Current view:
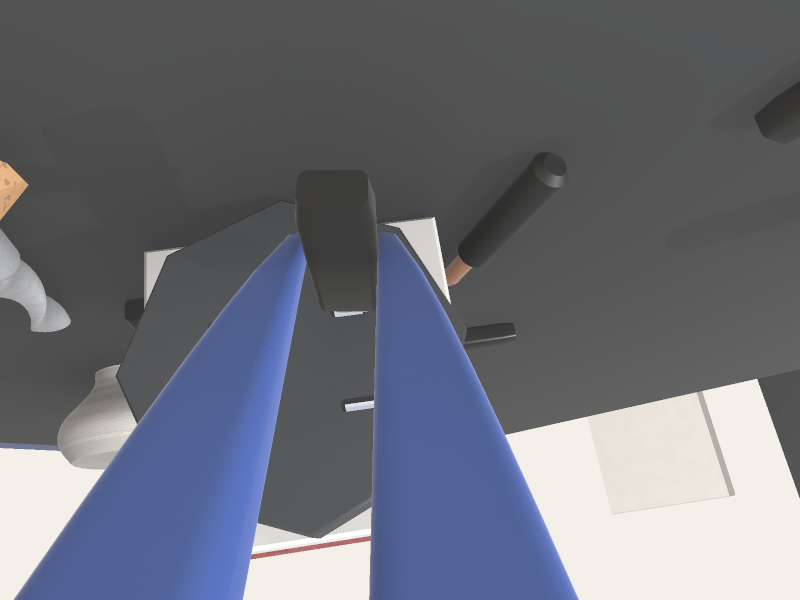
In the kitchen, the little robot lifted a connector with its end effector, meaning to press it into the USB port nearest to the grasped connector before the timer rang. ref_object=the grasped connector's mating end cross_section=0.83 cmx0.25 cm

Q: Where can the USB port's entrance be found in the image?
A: (348, 309)
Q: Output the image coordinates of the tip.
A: (351, 307)
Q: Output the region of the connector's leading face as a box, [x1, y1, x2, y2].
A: [333, 302, 369, 312]
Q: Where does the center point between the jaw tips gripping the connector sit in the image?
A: (343, 242)
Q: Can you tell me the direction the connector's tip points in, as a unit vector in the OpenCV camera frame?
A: [0.00, 0.41, 0.91]
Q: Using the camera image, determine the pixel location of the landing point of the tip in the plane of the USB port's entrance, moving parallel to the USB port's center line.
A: (352, 309)
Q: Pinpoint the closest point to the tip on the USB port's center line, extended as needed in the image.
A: (348, 308)
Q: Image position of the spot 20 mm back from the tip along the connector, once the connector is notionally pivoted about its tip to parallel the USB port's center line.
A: (346, 272)
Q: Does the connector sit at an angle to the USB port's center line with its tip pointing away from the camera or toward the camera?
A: toward
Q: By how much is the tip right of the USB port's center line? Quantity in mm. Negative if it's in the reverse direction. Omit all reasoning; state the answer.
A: 0.9
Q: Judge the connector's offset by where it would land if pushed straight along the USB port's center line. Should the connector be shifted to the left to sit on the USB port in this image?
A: Yes
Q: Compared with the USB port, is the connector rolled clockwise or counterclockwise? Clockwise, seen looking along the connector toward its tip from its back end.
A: clockwise
